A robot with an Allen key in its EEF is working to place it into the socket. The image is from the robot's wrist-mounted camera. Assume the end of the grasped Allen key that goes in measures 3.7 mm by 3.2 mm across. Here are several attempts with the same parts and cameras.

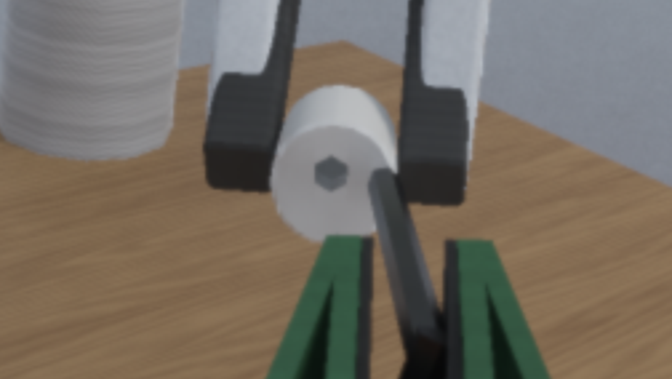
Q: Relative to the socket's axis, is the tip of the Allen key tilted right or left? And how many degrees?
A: Left, 4 deg

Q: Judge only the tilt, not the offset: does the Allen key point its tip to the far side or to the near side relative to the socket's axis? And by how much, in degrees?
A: Far side, 3 deg

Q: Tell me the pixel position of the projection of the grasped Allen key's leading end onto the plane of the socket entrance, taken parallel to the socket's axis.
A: [383, 181]

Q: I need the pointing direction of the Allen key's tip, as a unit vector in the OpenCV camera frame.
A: [-0.05, -0.03, 1.00]

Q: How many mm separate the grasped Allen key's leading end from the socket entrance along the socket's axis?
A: 0.4 mm

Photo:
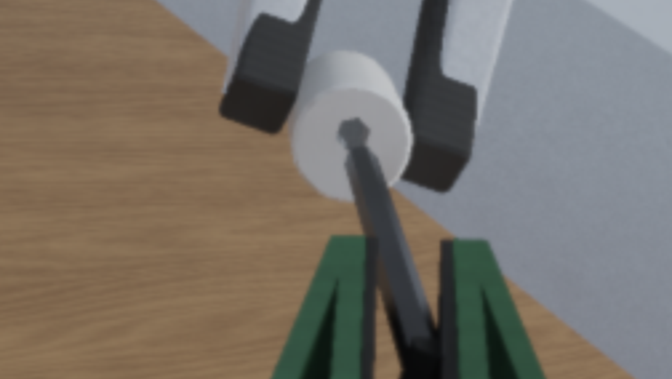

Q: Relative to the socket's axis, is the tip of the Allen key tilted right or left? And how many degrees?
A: 0 deg

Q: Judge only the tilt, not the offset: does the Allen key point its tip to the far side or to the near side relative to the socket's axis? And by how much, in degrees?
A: 0 deg

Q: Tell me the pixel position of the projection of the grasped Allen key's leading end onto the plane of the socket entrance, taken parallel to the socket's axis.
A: [352, 134]

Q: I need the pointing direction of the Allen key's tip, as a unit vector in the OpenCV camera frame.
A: [-0.09, -0.09, 0.99]

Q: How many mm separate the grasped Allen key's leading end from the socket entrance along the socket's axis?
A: 9.6 mm

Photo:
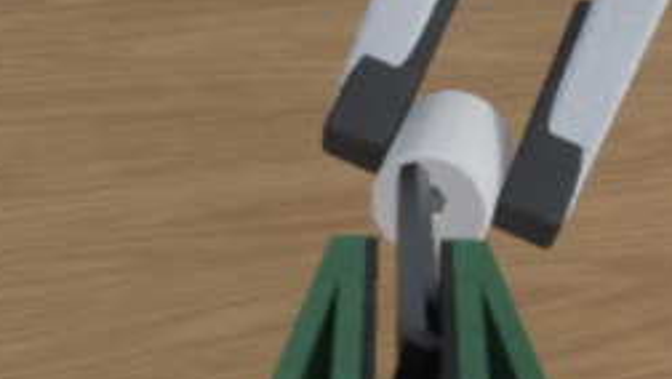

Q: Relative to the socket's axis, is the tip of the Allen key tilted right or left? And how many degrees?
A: Left, 7 deg

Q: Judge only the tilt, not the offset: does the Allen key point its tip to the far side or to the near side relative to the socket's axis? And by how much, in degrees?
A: Far side, 17 deg

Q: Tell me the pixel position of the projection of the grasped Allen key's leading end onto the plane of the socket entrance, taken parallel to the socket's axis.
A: [424, 150]

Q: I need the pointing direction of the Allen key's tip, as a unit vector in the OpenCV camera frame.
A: [0.03, -0.04, 1.00]

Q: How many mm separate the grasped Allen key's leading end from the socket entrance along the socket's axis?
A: 6.2 mm

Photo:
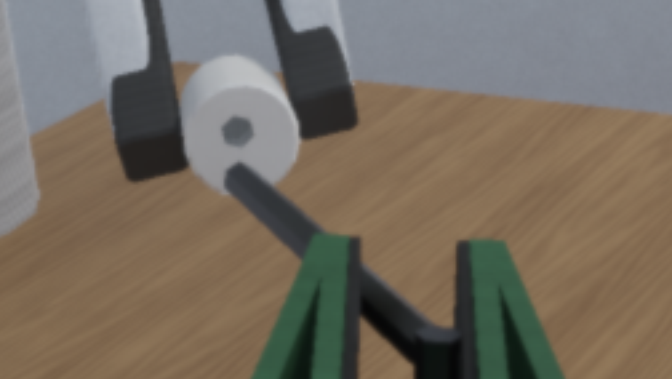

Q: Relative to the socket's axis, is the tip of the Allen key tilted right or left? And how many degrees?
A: Left, 13 deg

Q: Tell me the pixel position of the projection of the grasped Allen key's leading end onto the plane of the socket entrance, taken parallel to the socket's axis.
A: [226, 131]

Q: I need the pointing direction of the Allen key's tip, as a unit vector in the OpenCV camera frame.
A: [-0.36, -0.05, 0.93]

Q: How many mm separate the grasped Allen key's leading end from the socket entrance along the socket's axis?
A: Can't tell exactly when looking along the axis: roughly 7 to 28 mm. A look from the side would help.

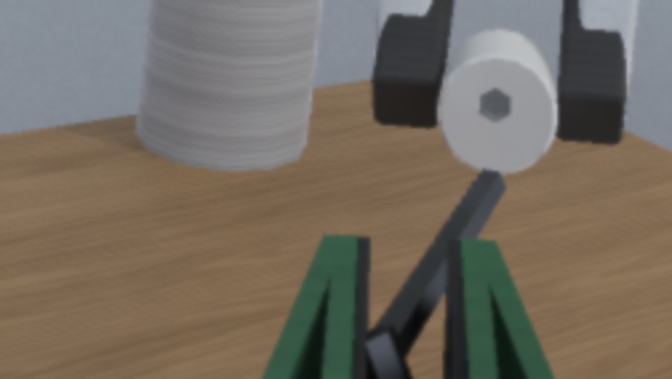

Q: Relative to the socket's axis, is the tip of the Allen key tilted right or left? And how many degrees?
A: Right, 8 deg

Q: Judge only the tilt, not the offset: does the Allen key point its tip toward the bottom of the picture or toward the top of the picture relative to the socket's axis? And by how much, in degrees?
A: 0 deg

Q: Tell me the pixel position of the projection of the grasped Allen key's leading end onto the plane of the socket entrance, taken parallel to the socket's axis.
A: [491, 159]

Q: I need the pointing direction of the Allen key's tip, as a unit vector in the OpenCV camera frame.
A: [0.24, -0.03, 0.97]

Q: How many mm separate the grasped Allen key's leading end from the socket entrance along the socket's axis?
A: Can't tell exactly when looking along the axis: roughly 0 to 18 mm. A look from the side would help.

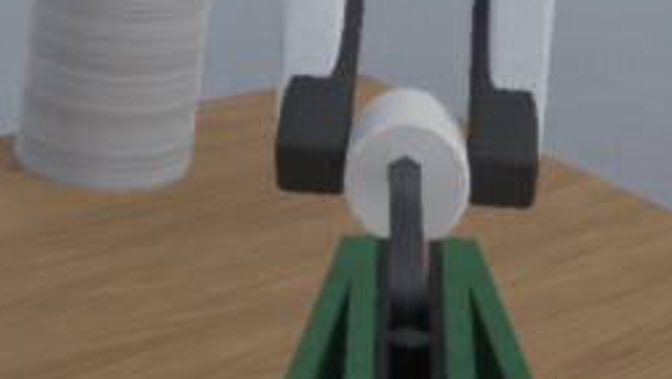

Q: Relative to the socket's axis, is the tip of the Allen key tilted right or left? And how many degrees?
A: 0 deg

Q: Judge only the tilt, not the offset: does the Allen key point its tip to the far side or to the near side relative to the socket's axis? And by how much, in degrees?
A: 0 deg

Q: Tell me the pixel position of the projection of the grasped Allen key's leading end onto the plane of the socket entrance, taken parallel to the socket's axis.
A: [404, 173]

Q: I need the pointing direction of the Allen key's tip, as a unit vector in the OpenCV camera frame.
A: [0.03, -0.04, 1.00]

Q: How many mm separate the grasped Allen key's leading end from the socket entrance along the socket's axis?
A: 1.1 mm

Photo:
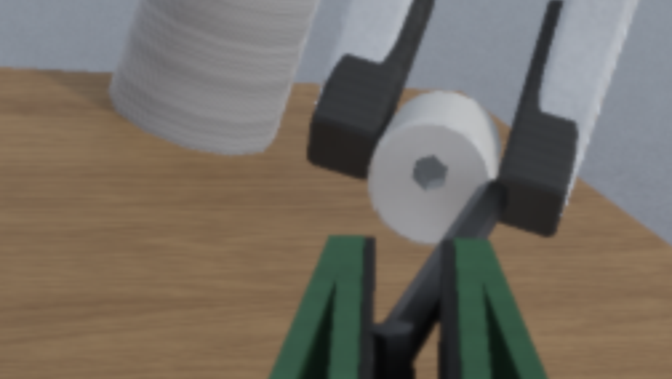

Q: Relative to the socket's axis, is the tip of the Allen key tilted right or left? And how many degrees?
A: Right, 5 deg

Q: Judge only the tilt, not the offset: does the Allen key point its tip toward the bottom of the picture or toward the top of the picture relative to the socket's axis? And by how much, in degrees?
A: Down, 1 deg

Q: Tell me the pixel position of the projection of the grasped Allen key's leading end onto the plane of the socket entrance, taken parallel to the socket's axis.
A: [493, 194]

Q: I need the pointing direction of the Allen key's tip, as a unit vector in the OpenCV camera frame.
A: [0.23, 0.00, 0.97]

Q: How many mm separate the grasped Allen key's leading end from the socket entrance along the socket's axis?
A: Can't tell exactly when looking along the axis: roughly 0 to 7 mm. A look from the side would help.

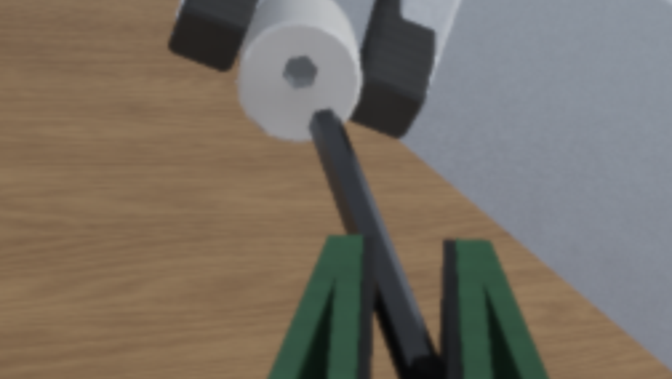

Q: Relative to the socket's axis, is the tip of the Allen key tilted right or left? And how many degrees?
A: Left, 7 deg

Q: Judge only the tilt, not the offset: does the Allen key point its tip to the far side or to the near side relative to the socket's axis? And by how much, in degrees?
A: Near side, 6 deg

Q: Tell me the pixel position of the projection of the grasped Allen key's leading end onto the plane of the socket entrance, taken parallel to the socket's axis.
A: [323, 108]

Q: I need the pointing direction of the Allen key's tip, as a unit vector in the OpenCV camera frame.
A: [-0.17, -0.20, 0.97]

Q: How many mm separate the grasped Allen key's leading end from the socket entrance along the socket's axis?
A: 5.3 mm
